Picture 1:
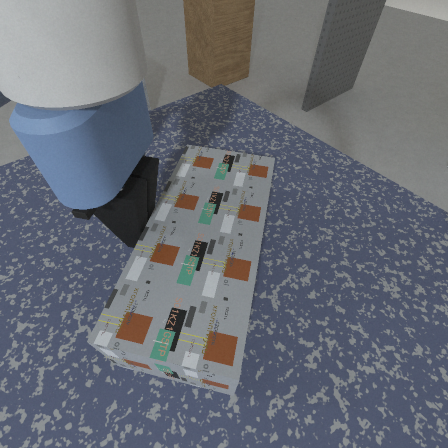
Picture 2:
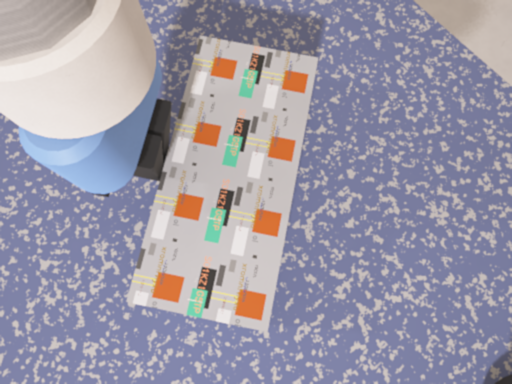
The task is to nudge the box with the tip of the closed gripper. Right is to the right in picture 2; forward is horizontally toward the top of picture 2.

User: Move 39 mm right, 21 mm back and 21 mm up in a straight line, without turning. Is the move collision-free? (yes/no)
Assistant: no
